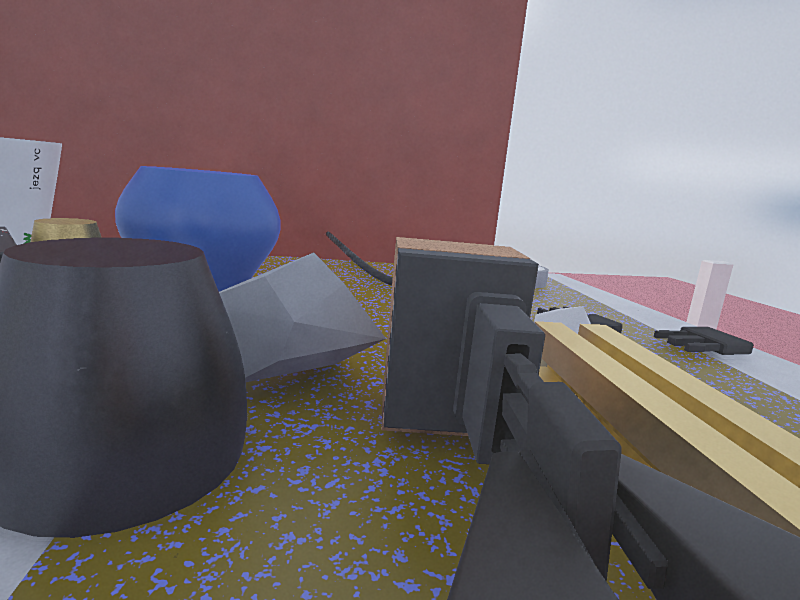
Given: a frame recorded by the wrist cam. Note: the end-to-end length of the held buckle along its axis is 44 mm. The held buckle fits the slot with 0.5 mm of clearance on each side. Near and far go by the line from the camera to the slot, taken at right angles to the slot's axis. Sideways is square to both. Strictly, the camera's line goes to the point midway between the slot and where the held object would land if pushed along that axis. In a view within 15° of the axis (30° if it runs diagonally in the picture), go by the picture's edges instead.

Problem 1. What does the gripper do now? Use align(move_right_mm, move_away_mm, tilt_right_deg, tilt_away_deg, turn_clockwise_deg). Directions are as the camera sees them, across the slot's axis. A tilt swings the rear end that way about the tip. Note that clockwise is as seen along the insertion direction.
align(0.0, -0.3, -1, -1, 6)

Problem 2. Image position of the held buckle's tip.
[510, 402]

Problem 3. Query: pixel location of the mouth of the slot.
[510, 401]

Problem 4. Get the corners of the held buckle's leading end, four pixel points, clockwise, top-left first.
[504, 354], [522, 353], [517, 449], [500, 449]

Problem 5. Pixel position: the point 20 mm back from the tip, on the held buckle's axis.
[538, 449]

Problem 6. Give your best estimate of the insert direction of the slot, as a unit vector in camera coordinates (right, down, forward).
[-0.03, -0.25, 0.97]

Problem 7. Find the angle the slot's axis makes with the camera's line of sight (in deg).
30°

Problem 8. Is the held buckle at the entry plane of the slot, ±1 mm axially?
Yes

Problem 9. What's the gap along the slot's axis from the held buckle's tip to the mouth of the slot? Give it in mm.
0.4 mm

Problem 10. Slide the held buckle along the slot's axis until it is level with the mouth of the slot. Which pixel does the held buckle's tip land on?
[510, 402]

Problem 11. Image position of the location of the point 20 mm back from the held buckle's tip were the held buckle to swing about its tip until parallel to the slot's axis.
[536, 449]

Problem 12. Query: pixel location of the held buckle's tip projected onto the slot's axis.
[510, 401]
